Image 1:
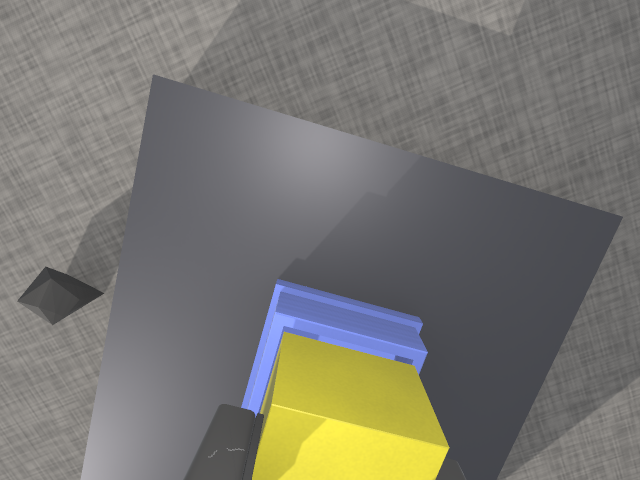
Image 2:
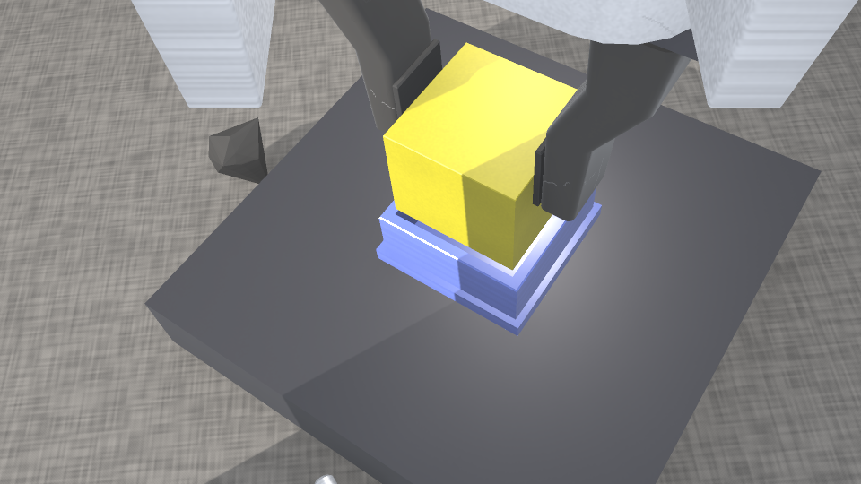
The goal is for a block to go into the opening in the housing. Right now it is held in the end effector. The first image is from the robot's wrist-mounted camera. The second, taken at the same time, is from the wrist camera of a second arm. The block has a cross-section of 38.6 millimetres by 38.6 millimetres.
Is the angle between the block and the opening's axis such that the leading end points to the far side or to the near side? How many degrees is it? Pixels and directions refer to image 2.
0°
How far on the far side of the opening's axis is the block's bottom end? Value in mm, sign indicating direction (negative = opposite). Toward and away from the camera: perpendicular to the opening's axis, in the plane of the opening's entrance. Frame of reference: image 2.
0
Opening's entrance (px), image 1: (330, 400)
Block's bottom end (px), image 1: (330, 405)
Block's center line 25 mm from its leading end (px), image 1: (333, 474)
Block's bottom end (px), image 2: (489, 190)
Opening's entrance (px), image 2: (489, 195)
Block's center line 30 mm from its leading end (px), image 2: (489, 120)
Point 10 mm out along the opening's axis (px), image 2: (489, 174)
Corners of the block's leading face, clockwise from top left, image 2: (469, 120), (582, 173), (512, 270), (395, 209)
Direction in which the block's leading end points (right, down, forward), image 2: [0.07, 0.54, 0.84]
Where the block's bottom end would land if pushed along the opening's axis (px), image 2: (489, 196)
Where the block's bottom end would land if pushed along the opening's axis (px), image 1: (330, 400)
